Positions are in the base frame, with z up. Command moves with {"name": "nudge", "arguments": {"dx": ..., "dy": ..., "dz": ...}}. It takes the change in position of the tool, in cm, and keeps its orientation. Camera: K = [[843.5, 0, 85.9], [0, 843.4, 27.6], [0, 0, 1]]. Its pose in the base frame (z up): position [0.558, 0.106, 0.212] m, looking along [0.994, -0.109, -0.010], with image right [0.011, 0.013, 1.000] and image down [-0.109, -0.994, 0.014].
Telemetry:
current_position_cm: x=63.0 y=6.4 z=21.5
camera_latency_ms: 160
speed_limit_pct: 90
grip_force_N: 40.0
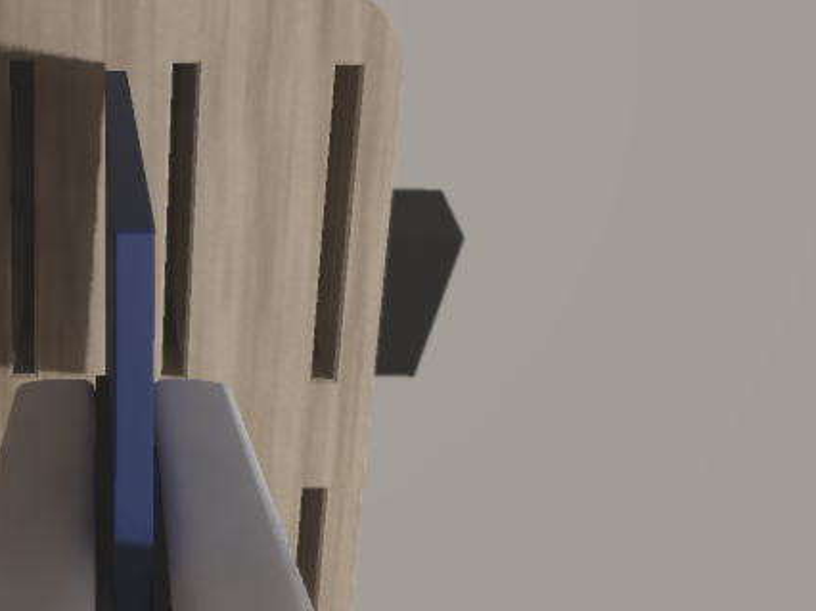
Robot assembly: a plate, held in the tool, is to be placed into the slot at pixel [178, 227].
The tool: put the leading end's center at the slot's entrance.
{"name": "nudge", "arguments": {"dx": 0.5, "dy": 0.0, "dz": 0.8}}
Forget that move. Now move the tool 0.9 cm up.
{"name": "nudge", "arguments": {"dx": 0.0, "dy": 0.0, "dz": 0.9}}
